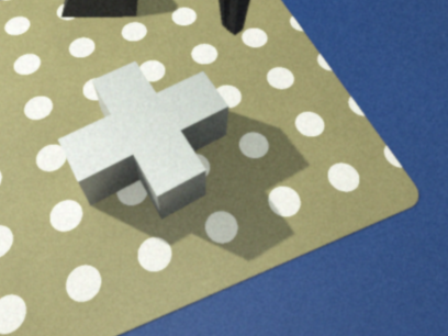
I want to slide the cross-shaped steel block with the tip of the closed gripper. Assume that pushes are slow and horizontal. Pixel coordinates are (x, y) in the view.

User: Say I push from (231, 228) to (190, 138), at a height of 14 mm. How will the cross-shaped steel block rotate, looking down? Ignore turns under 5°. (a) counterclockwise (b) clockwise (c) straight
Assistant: a
